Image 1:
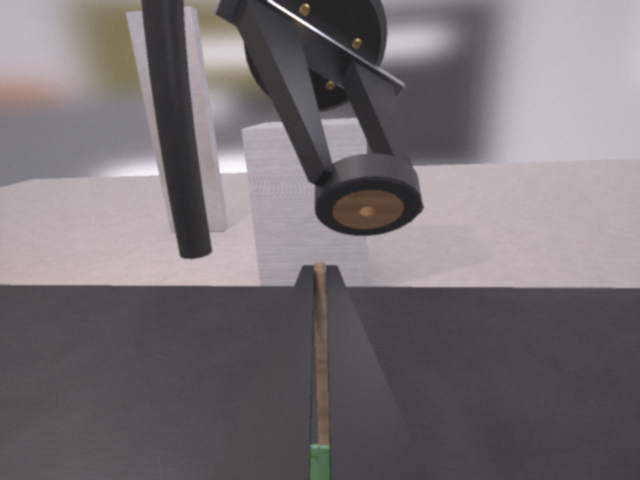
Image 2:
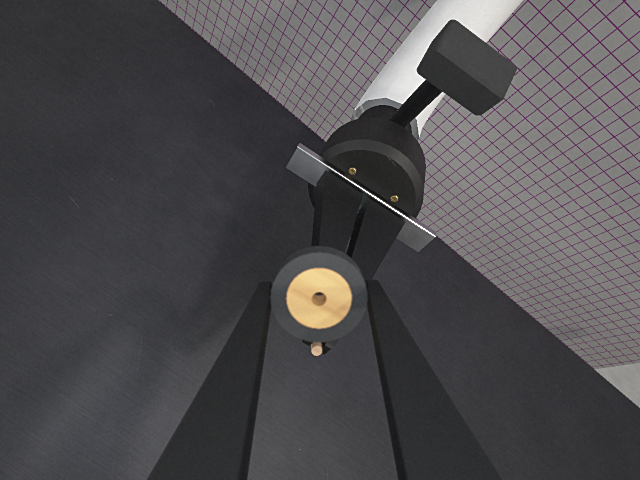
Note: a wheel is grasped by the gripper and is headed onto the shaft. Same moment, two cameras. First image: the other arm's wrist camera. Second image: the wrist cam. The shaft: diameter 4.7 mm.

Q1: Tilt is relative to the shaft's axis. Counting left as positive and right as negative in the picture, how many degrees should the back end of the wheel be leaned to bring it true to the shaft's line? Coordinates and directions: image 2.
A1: -4°
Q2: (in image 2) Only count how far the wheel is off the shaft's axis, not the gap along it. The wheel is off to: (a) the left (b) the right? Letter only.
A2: b
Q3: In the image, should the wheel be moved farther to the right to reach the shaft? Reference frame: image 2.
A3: No
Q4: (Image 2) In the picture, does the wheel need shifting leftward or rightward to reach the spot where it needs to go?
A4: It needs shifting leftward.
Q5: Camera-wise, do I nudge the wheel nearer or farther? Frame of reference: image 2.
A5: farther
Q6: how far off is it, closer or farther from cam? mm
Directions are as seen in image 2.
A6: closer, 31 mm
